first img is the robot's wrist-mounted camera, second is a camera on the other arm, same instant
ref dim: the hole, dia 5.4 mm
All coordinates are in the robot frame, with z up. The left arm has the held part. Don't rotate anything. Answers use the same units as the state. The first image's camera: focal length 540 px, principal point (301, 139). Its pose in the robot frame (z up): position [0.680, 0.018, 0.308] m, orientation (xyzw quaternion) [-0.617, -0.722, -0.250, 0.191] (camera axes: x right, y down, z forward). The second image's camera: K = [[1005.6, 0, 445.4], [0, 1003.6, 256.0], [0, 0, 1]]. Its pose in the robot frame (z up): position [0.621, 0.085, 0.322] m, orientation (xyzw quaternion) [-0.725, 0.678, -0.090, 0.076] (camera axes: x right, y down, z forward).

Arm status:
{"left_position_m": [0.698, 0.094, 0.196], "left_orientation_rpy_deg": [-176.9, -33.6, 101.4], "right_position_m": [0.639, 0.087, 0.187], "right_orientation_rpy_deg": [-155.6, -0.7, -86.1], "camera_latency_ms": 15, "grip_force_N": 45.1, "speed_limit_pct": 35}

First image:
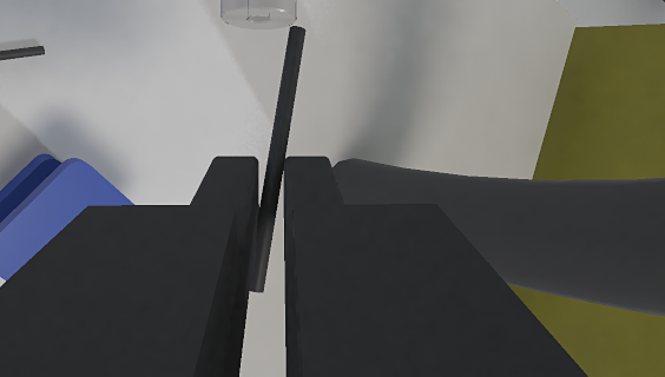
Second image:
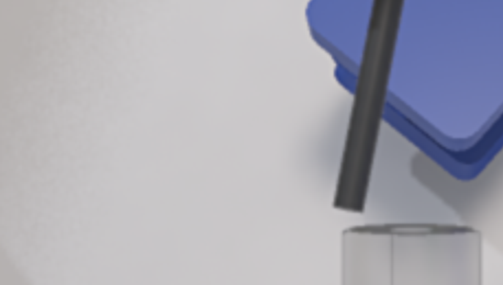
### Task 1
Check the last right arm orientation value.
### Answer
[-155.6, -0.7, -86.1]
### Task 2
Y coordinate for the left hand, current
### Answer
0.094
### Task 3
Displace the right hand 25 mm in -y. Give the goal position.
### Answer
[0.639, 0.062, 0.187]
